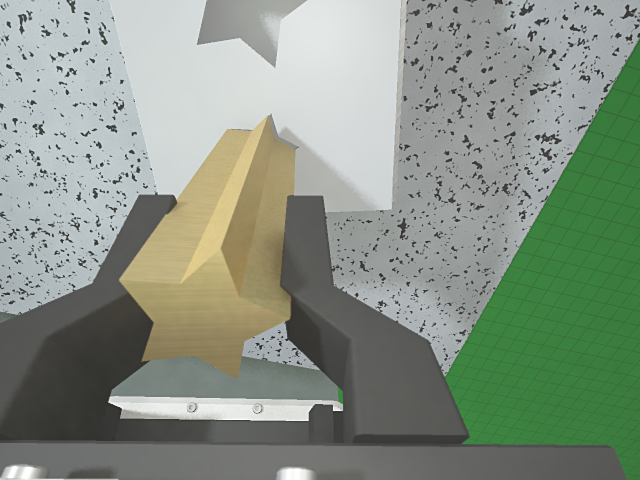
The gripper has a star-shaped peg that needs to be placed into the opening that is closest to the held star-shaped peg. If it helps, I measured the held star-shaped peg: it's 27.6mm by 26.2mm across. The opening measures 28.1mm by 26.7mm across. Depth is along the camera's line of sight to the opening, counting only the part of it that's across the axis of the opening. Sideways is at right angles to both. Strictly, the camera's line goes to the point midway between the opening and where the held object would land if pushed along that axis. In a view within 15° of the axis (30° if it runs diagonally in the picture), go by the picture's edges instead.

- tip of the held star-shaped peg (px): (259, 150)
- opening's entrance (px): (263, 148)
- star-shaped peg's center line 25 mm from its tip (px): (252, 169)
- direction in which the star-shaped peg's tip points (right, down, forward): [-0.05, -0.47, 0.88]
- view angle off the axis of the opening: 17.2 degrees
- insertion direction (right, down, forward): [-0.01, -0.48, 0.88]
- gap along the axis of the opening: 5.5 mm
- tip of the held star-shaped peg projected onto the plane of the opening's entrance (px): (260, 146)
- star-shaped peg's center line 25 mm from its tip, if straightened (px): (249, 170)

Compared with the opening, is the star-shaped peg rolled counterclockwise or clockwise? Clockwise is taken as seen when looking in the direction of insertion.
clockwise

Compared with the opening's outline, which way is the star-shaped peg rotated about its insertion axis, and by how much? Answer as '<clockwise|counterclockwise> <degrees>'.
clockwise 2.6

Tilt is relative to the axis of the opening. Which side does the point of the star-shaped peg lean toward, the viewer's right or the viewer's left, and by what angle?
The viewer's left, 1.7°

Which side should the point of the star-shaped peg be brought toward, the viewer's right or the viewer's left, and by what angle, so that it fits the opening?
The viewer's right, 1.7°

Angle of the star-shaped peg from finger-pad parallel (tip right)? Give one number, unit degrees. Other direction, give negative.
-3.0

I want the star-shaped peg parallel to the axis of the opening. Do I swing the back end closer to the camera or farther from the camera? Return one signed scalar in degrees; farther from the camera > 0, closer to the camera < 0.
1.5
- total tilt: 2.3 degrees
